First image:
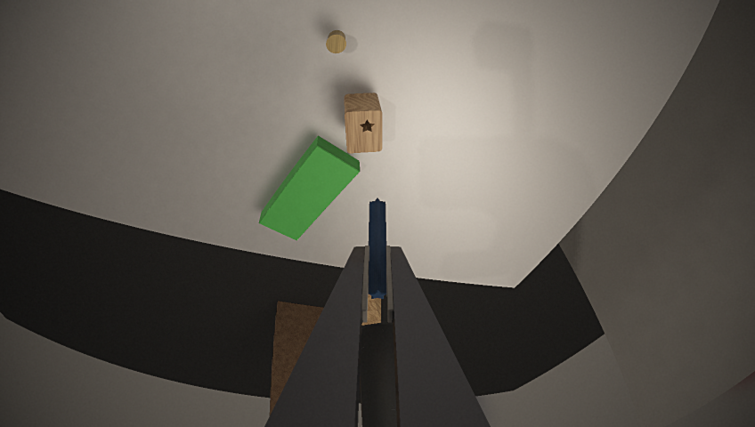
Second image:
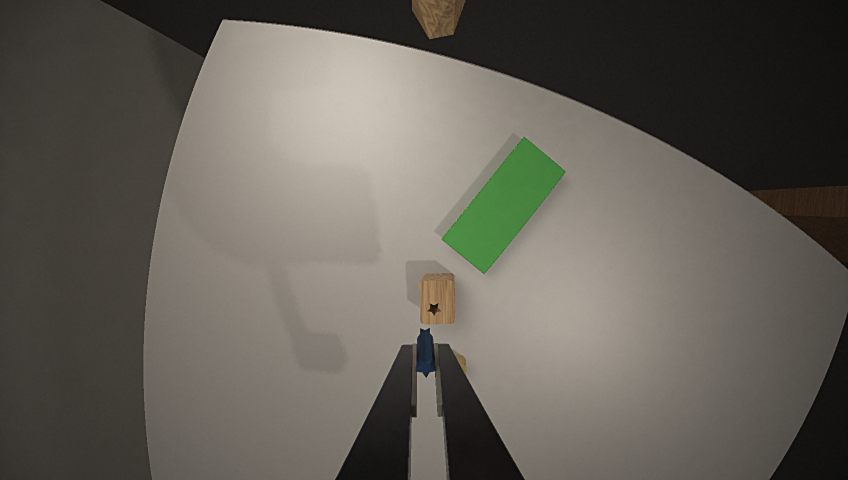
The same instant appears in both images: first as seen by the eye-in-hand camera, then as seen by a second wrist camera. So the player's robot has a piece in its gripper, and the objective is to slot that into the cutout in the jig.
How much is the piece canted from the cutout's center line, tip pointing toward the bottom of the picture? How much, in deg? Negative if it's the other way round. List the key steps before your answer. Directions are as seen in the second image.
Tip at (425, 334)
50 mm back along its center line: (425, 367)
If it were straight, that would be at (413, 376)
The difference has a component of 8.7 px toward the top of the picture
At about 2.38 px/mm, that's 8.7 / 2.38 = 3.7 mm
Its tail end leans asin(3.7 / 50) = 4° that way, so its tip points toward the bottom of the picture
Answer: 4

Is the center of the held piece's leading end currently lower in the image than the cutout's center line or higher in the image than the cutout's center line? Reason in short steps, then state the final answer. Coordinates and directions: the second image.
Tip at (425, 334), cutout at (434, 309)
Gap along the axis ≈ 69.8 mm
Pushed straight in, it lands at (433, 301)
Its miss has a component of 7.5 px toward the top of the picture
Scale that way ≈ 1.38 px/mm
Offset = 7.5 / 1.38 = 5.4 mm
Answer: Higher

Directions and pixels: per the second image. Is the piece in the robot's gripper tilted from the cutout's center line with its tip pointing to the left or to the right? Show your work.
Tip at (425, 334)
50 mm back along its center line: (425, 367)
If it were straight, that would be at (413, 376)
The difference has a component of 12.6 px to the right
At about 2.67 px/mm, that's 12.6 / 2.67 = 4.7 mm
Its tail end leans asin(4.7 / 50) = 5° that way, so its tip points to the left
Answer: Left

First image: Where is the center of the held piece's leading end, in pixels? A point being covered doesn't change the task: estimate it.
(377, 202)

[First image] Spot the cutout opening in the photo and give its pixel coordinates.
(367, 126)

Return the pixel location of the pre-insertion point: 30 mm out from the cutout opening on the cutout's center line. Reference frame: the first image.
(370, 150)

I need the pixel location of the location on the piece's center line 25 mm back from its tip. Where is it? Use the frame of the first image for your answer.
(377, 243)

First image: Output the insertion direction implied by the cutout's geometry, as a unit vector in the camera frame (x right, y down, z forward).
[-0.10, -0.68, 0.72]

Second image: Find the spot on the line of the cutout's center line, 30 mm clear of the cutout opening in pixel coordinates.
(430, 321)

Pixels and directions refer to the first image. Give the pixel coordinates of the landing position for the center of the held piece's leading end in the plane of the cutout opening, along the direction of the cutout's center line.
(367, 133)

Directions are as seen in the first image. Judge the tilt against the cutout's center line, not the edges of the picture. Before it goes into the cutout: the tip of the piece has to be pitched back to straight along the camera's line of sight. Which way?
Away from the lens

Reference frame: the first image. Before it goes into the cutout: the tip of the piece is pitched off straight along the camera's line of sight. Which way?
Toward the lens
